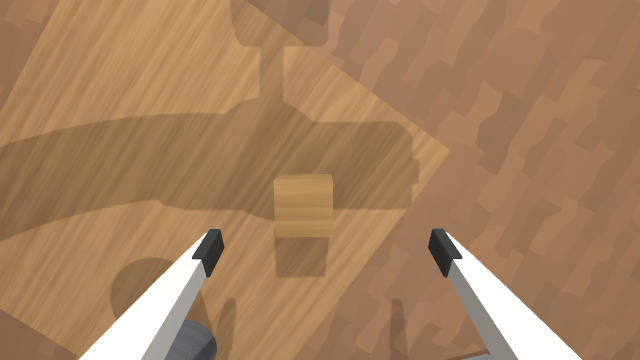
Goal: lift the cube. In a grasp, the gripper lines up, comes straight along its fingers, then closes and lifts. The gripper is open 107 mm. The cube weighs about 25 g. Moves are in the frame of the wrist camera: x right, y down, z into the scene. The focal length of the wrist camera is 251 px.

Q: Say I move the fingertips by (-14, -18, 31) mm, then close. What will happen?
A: It's held firmly, and lifts cleanly.

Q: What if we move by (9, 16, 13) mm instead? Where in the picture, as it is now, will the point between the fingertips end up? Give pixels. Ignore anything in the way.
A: (340, 259)

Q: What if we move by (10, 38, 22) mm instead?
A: (341, 292)

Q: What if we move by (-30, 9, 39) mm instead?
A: (280, 238)
